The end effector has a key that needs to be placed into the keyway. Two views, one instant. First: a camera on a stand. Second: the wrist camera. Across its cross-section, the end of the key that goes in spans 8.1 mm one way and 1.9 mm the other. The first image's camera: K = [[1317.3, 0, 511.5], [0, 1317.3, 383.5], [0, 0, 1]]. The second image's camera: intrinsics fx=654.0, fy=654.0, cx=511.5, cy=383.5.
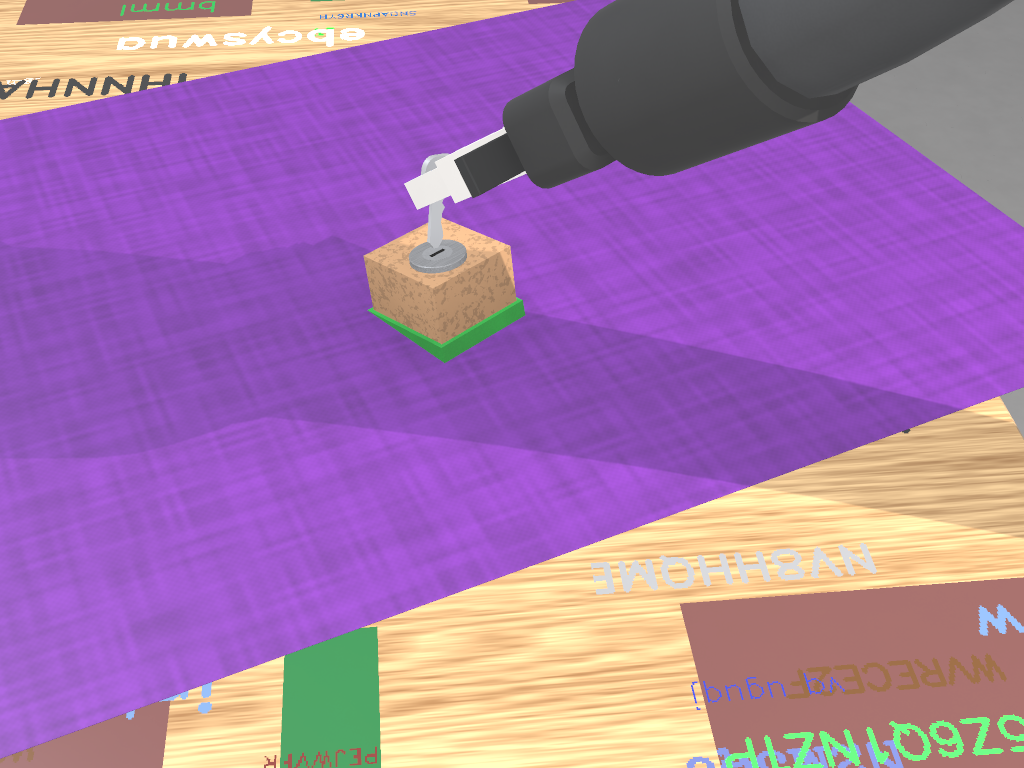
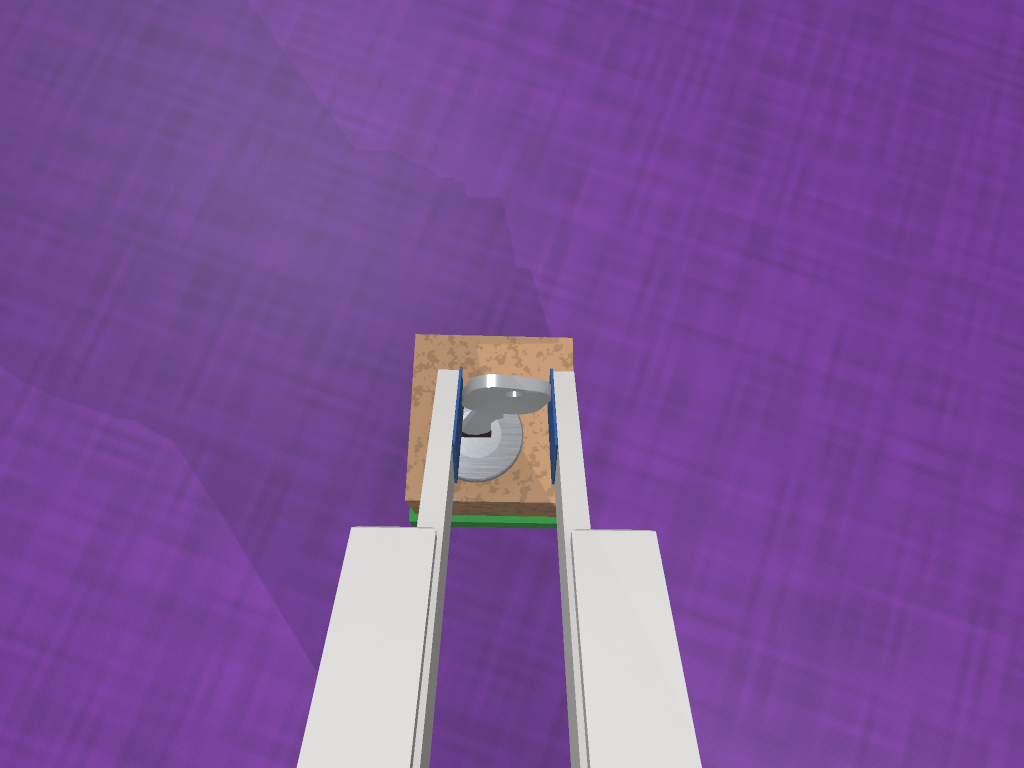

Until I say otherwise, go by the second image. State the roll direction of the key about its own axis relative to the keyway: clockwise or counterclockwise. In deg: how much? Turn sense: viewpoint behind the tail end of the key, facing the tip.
0°
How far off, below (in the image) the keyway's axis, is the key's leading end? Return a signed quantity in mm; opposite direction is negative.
0.2
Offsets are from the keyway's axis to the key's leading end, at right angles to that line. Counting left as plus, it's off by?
1.2 mm
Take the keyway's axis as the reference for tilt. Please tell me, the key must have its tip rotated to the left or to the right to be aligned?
To the right.
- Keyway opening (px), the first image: (437, 252)
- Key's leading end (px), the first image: (434, 247)
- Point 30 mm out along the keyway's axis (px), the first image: (428, 194)
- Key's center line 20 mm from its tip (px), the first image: (437, 205)
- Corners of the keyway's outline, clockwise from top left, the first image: (428, 255), (442, 248), (445, 250), (432, 257)
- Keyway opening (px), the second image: (476, 433)
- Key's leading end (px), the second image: (472, 431)
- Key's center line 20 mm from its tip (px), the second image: (490, 411)
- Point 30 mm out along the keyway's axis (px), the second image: (474, 402)
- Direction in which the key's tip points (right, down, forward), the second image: [-0.29, 0.31, 0.91]
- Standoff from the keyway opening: 3.5 mm
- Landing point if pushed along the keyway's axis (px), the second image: (472, 434)
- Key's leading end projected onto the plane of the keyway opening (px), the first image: (435, 254)
